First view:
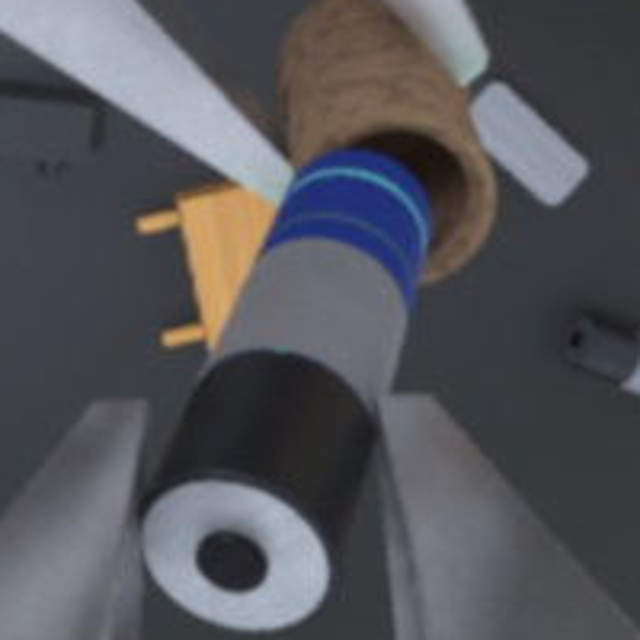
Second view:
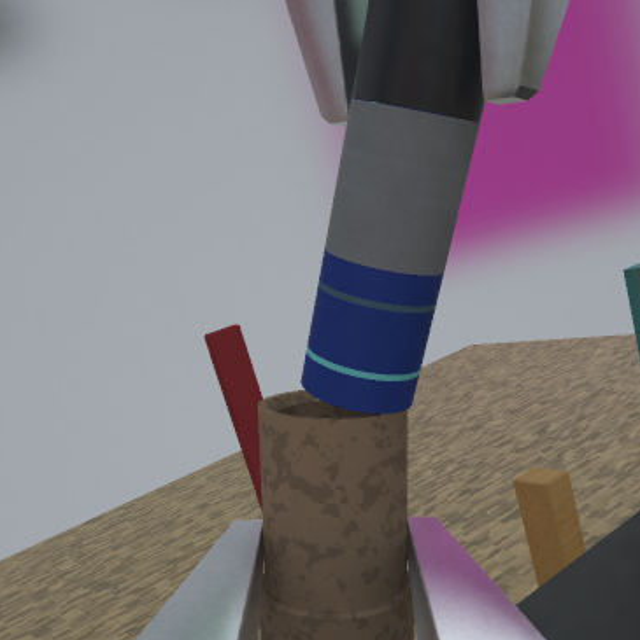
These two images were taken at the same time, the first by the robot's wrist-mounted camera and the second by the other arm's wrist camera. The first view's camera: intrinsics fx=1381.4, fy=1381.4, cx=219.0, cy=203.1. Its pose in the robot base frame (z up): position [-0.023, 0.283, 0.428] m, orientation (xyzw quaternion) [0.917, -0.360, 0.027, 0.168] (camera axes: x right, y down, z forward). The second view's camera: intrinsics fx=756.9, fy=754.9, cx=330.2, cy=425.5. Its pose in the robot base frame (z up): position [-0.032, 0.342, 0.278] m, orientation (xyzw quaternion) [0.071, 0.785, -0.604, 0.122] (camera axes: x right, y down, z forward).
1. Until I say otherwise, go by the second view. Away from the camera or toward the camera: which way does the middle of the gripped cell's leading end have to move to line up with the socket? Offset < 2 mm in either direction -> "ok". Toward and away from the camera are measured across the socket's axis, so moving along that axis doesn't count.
Away
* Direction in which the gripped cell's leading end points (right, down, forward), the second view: [-0.18, 0.91, 0.38]
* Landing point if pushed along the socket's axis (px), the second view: (356, 405)
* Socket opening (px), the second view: (332, 402)
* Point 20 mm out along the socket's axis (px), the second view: (330, 296)
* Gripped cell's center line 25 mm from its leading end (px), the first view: (322, 310)
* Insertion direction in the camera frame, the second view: [0.02, 0.97, 0.24]
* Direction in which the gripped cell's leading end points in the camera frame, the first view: [0.26, -0.47, 0.84]
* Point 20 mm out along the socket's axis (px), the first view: (410, 276)
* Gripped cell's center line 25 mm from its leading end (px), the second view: (384, 259)
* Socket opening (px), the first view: (395, 204)
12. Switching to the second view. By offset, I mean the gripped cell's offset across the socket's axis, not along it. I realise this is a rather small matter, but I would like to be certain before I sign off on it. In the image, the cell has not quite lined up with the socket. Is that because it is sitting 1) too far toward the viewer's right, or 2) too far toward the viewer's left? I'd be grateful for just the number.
1
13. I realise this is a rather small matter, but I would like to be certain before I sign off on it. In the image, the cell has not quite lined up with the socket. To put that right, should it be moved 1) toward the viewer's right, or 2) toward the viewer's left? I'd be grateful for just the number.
2
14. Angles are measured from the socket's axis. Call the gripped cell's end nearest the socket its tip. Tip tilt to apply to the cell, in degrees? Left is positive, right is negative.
-11.6°
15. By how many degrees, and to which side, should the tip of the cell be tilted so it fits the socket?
11.6° to the right
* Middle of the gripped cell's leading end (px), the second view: (356, 392)
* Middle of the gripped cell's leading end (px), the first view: (357, 215)
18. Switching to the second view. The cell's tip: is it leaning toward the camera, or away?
away
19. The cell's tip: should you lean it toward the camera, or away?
toward
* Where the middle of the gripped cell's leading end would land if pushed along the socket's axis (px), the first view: (355, 206)
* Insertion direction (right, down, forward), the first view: [0.01, -0.46, 0.89]
